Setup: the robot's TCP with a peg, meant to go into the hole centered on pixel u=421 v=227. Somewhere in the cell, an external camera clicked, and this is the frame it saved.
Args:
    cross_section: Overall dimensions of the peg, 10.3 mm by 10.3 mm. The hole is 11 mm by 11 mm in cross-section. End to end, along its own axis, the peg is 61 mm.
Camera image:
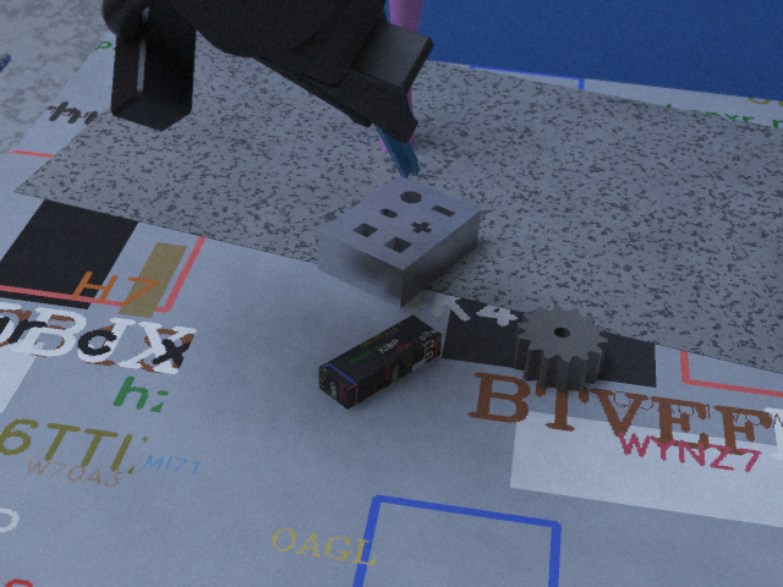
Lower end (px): [409, 168]
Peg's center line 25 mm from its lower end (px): [395, 140]
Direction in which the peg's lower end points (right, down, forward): [0.26, 0.40, 0.88]
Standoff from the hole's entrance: 42 mm
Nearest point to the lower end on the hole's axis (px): [426, 153]
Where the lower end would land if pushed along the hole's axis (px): [404, 242]
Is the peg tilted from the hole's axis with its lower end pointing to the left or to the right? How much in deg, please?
Right, 16°
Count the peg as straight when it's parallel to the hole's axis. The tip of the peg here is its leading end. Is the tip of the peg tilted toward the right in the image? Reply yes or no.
yes
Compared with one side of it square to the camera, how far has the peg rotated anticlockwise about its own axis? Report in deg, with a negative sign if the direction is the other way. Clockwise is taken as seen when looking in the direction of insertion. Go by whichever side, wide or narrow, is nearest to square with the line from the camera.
35
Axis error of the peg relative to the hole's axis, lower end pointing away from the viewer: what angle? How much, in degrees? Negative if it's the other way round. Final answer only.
30
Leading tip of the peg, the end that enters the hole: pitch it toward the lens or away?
Toward the lens
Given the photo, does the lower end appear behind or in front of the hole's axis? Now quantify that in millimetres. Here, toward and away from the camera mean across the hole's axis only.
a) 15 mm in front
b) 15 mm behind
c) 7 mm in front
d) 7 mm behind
a
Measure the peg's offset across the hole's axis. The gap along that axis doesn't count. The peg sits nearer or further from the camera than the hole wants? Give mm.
Nearer, 15 mm.
